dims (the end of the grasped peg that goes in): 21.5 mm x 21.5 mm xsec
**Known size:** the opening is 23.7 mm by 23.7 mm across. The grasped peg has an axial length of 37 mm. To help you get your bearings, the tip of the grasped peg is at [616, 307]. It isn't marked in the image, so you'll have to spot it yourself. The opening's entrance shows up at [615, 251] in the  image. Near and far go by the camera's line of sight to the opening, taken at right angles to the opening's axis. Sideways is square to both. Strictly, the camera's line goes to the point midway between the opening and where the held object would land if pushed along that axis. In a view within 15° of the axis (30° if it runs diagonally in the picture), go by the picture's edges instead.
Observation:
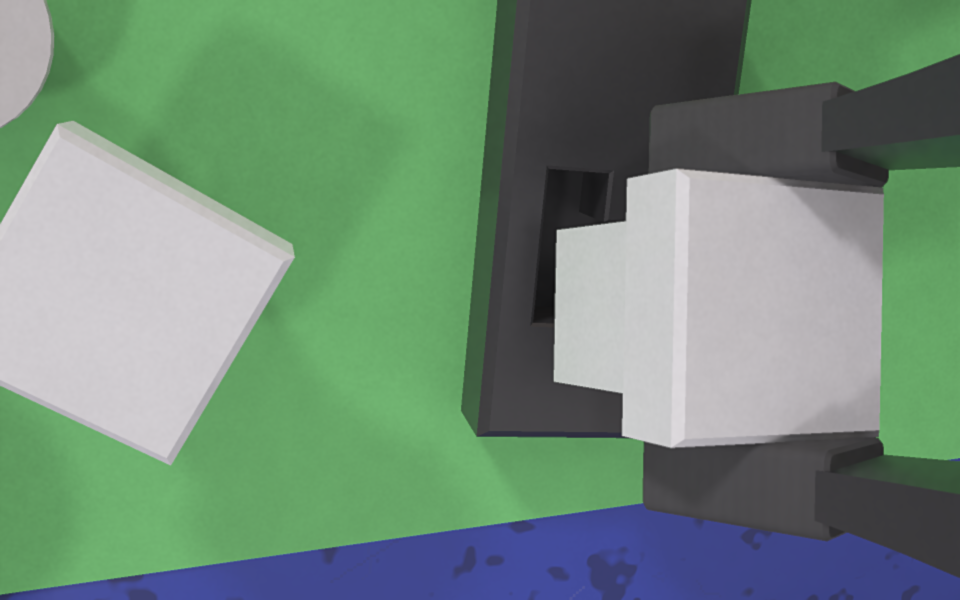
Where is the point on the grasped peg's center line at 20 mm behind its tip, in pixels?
[698, 308]

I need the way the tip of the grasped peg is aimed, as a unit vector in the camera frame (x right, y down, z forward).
[-0.41, -0.01, 0.91]

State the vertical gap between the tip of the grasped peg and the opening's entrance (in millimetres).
7.2

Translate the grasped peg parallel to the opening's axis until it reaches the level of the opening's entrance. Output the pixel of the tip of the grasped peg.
[600, 296]

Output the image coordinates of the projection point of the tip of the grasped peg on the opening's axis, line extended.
[632, 259]

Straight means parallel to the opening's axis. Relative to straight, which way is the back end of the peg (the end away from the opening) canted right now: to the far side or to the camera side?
Far side

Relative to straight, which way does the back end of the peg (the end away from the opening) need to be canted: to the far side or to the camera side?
Camera side

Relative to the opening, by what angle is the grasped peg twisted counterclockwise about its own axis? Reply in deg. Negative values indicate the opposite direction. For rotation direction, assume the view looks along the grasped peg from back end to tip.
0

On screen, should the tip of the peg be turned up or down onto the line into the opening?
up

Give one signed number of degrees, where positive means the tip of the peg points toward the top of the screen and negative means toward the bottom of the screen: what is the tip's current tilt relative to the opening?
-16
